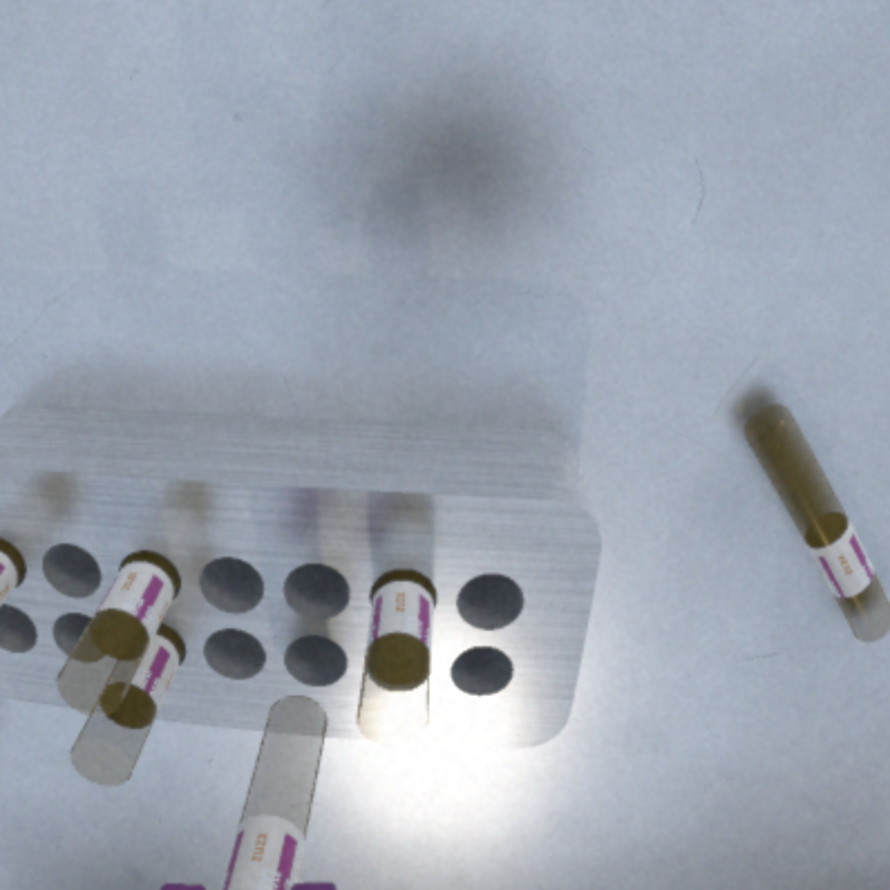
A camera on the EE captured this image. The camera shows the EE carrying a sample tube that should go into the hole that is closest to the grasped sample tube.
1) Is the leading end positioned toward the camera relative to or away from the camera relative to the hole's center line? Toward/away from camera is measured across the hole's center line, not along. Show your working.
Leading end at (298, 715), hole at (315, 661)
Gap along the axis ≈ 10.5 mm
Pushed straight in, it lands at (306, 680)
Its miss has a component of 20.9 px away from the camera
Scale that way ≈ 4.11 px/mm
Offset = 20.9 / 4.11 = 5.1 mm
Final answer: Away
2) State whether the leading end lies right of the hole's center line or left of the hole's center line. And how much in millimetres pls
0.9 mm left
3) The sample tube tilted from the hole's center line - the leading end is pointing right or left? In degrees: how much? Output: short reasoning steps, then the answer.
Leading end at (298, 715)
30 mm back along its center line: (271, 833)
If it were straight, that would be at (271, 833)
The difference has a component of 0.0 px right
At about 6.36 px/mm, that's 0.0 / 6.36 = 0.0 mm
Its tail end leans asin(0.0 / 30) = 0° that way
Final answer: 0°
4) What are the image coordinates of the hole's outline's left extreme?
(284, 654)
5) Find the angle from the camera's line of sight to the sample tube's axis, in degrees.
41
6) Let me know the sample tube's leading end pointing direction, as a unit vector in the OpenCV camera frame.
[0.18, -0.37, 0.91]
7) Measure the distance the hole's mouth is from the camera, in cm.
17.6 cm
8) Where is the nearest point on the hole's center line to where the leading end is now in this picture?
(308, 695)
